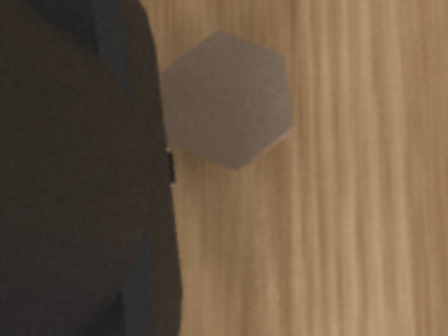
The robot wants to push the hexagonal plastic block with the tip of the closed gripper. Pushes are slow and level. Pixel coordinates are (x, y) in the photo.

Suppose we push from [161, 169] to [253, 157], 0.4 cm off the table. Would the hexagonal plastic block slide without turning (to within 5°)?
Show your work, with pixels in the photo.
In the photo, it goes mostly right.
The center of mass is at [233, 105]. Projected to the push's height, it's at [237, 108].
The push's line passes below the center of mass.
Pushing right, below the center of mass, turns it counterclockwise.
Answer: No.
